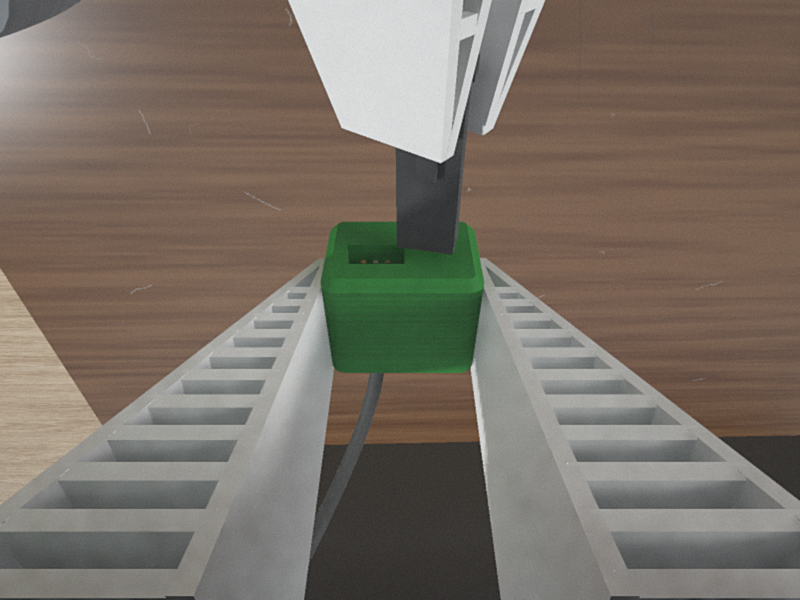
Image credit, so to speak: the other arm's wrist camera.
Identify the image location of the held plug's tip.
(427,243)
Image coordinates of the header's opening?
(375,254)
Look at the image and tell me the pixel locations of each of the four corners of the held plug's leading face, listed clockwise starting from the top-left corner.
(403,232), (457,239), (452,256), (396,248)
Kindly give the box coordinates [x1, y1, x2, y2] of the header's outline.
[344, 245, 404, 264]
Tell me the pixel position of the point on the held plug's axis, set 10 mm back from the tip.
(429,188)
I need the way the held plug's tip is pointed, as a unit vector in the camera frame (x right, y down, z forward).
[0.00, 0.74, 0.67]
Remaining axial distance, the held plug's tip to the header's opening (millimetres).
2.6 mm
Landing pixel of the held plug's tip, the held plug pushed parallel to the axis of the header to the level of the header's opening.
(426,256)
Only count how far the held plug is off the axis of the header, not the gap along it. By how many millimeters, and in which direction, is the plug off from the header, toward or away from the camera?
0.6 mm toward the camera
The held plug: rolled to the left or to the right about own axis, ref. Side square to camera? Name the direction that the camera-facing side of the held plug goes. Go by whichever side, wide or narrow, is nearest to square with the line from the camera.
left
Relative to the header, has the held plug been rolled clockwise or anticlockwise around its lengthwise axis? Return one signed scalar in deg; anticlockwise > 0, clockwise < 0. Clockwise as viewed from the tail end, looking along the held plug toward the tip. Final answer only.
-13
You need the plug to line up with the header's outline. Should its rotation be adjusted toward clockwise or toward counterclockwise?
It should be adjusted toward counterclockwise.
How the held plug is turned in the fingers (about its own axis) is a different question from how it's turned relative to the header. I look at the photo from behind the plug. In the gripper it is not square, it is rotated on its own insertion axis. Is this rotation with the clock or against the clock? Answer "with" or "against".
against
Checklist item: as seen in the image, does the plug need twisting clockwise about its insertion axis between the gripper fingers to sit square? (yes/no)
Yes
